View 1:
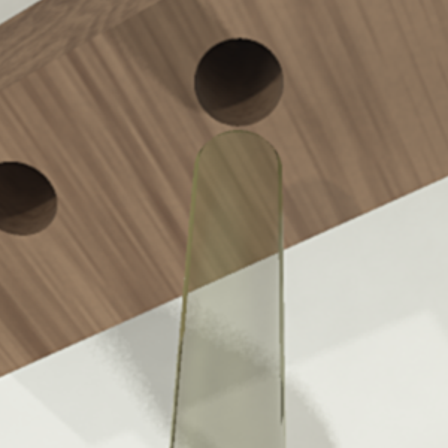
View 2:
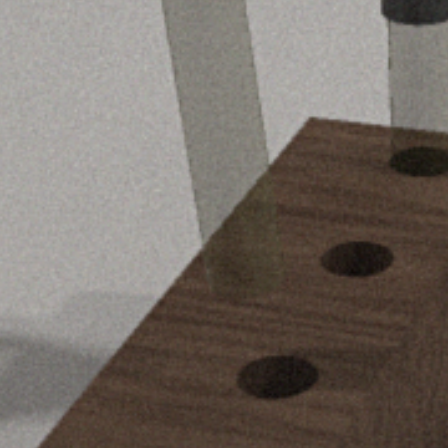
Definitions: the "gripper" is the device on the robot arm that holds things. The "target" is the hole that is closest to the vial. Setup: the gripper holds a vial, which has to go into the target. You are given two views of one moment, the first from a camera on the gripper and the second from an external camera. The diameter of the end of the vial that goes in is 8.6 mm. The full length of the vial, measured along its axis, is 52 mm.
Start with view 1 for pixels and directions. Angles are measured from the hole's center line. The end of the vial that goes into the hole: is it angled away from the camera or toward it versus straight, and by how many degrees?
Toward the camera, 8°
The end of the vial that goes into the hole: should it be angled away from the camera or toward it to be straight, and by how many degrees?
Away from the camera, 8°
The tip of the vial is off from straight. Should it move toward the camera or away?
away
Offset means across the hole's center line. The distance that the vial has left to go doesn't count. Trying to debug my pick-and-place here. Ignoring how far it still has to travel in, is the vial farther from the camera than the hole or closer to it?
Farther
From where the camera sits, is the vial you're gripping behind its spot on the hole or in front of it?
Behind
